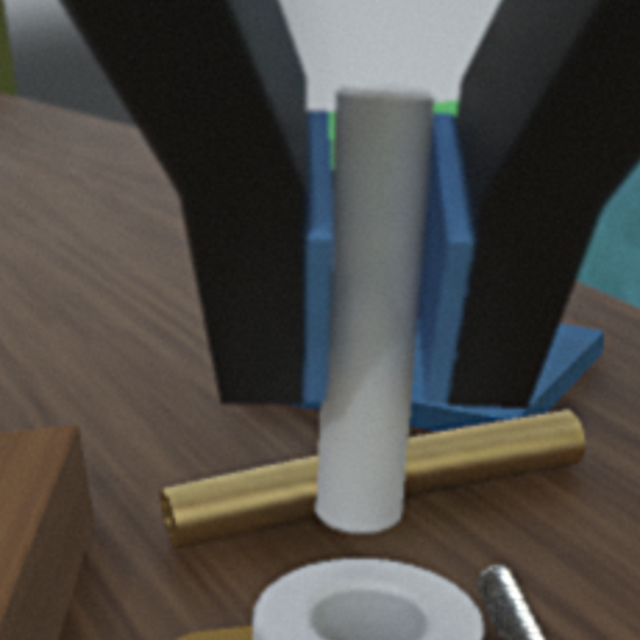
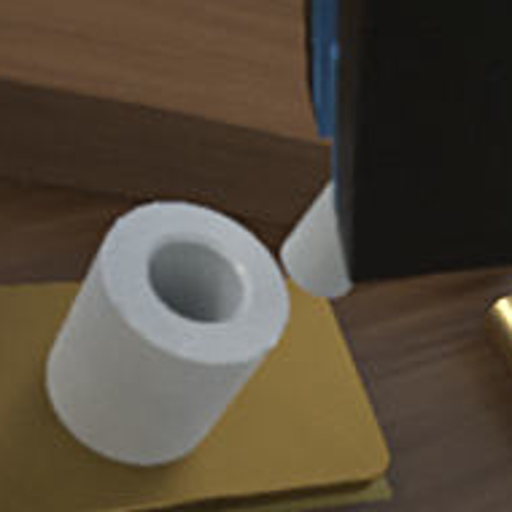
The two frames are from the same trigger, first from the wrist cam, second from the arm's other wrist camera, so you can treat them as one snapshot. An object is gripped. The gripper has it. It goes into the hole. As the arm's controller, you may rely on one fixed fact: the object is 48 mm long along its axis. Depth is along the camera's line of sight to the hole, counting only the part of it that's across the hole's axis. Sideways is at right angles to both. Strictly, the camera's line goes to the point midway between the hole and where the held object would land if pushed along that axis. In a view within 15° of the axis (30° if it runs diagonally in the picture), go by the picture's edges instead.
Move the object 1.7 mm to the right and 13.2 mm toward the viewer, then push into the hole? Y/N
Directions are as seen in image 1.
Yes. It's already straight, so go ahead.
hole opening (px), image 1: (368, 613)
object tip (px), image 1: (358, 516)
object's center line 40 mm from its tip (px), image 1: (381, 162)
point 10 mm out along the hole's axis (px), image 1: (373, 529)
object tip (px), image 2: (315, 268)
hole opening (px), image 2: (199, 277)
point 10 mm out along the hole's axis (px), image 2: (232, 225)
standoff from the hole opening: 4.6 mm
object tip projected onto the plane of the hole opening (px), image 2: (298, 290)
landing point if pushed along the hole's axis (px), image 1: (356, 551)

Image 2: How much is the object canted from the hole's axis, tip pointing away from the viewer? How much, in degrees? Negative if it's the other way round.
1

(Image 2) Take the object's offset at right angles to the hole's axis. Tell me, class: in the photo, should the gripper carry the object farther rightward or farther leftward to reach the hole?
It should carry it farther leftward.

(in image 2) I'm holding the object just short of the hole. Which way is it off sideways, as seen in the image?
Right.
